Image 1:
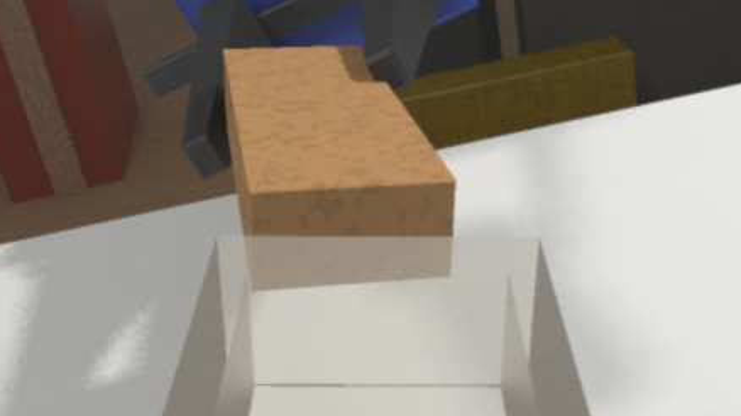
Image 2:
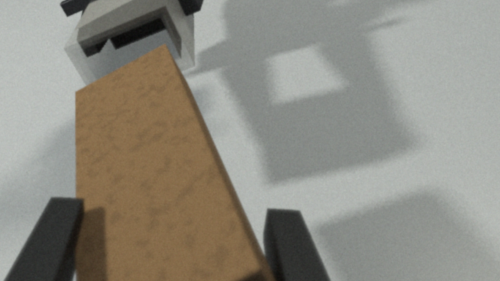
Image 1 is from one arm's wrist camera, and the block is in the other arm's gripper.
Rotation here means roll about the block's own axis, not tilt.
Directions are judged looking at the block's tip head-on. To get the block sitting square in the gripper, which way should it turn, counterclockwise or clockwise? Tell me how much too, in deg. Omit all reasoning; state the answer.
counterclockwise, 29 deg
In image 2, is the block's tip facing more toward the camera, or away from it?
away
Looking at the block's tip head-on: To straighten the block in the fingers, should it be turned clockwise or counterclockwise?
counterclockwise
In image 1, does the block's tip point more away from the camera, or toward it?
toward
